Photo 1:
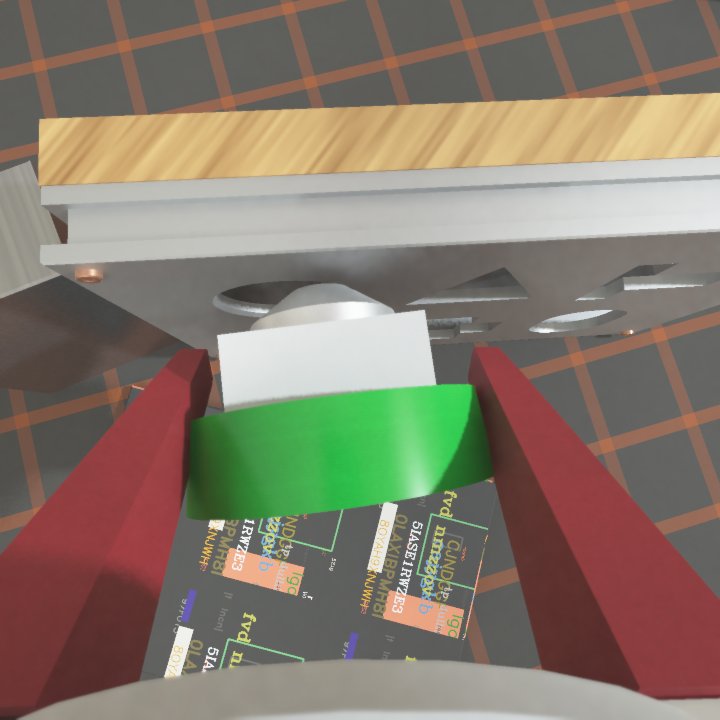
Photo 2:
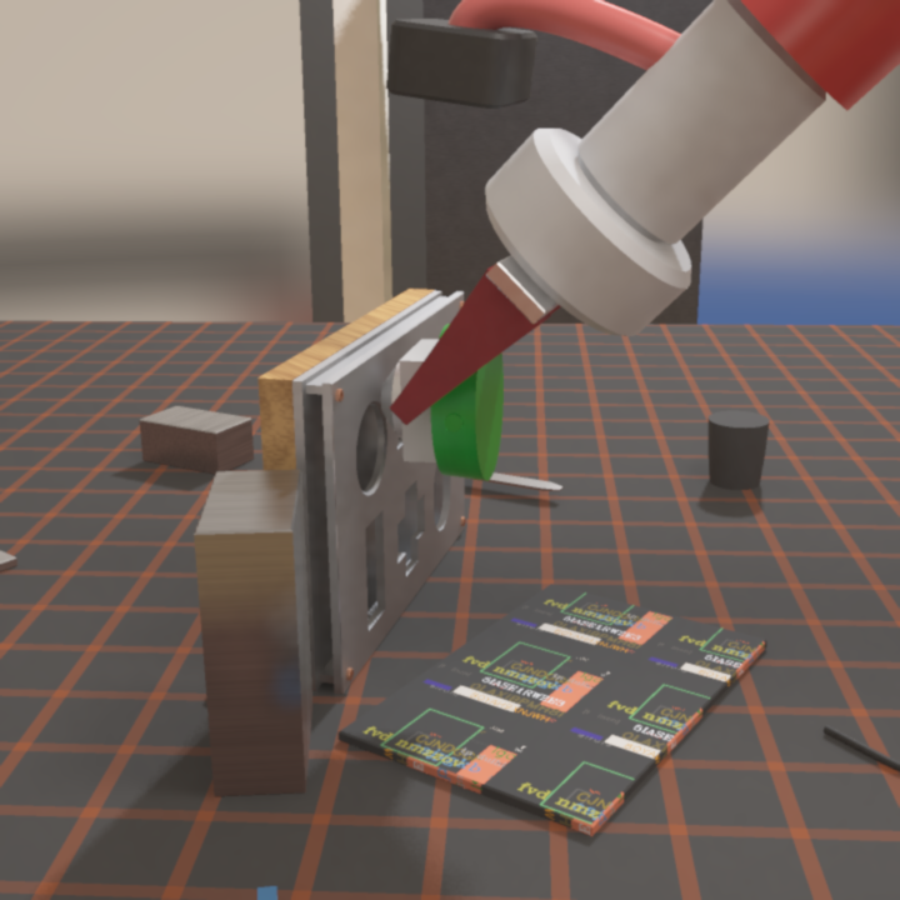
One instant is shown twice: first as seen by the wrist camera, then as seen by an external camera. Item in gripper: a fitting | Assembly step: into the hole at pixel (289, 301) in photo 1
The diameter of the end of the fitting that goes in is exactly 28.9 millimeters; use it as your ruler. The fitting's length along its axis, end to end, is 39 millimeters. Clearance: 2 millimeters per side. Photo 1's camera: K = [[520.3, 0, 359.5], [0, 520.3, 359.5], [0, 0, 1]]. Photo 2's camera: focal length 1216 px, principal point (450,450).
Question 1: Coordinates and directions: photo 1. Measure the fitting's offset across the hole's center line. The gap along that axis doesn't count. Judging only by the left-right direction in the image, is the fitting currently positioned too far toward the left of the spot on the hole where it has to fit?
No
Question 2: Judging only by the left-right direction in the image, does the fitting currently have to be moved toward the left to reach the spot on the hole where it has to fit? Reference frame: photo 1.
Yes
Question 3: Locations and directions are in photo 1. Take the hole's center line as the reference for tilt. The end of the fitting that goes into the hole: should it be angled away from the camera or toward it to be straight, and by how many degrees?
Toward the camera, 2°
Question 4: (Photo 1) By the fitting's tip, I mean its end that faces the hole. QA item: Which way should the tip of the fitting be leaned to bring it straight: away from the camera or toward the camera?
The tip should be leaned 2° toward the camera.
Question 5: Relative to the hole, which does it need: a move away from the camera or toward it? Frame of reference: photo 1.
away
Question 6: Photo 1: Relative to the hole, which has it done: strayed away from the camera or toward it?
toward
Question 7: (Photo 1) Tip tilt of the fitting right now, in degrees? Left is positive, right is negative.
+4°
